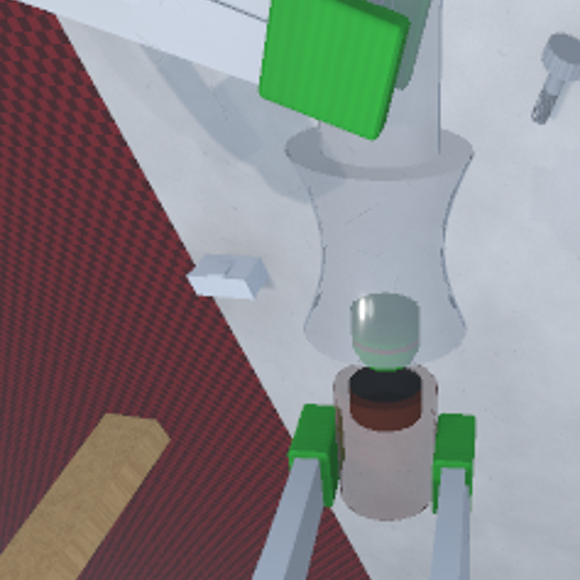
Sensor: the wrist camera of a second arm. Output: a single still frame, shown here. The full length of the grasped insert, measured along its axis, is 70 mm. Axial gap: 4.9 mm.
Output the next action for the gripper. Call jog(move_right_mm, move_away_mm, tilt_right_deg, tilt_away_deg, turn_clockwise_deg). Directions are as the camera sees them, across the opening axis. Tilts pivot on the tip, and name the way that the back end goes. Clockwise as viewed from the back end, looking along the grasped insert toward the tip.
jog(-0.2, 0.4, 1, 0, 0)
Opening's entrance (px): (385, 382)
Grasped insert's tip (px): (386, 357)
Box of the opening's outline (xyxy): [348, 363, 422, 402]
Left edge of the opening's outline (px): (348, 382)
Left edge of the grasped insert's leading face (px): (360, 358)
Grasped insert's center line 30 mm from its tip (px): (380, 166)
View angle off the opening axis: 58.4°
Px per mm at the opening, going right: 5.9
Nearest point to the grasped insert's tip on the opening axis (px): (385, 356)
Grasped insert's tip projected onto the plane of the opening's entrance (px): (387, 383)
